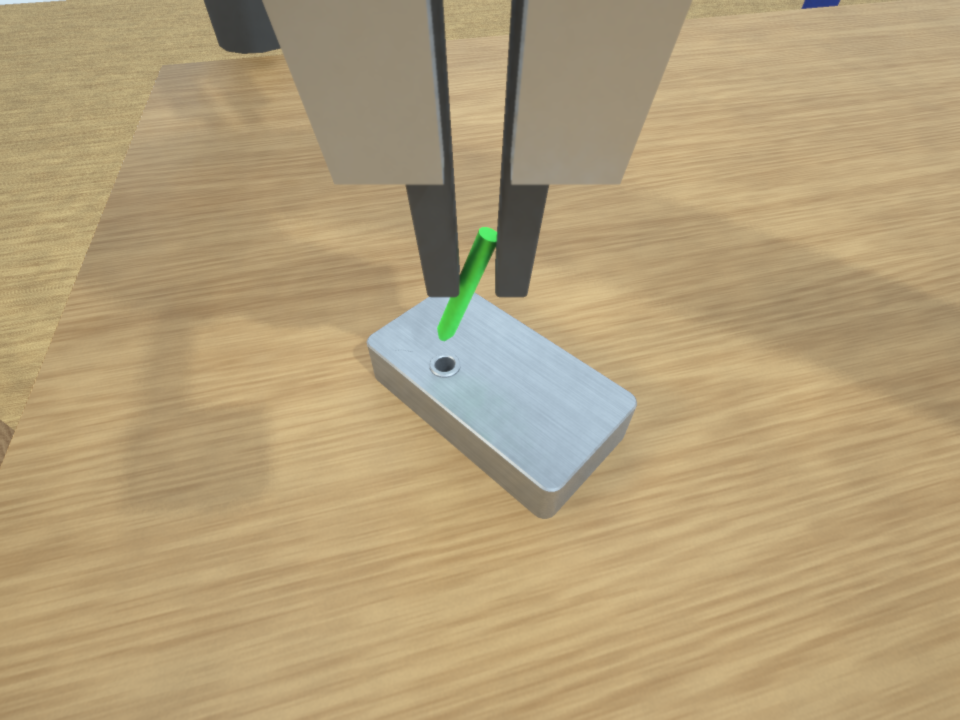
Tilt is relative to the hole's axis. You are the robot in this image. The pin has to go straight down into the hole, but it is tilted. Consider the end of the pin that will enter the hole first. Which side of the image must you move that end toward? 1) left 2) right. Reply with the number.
2
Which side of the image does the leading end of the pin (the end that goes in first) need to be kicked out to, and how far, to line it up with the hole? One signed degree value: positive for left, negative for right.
-20°
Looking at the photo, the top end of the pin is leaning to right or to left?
right
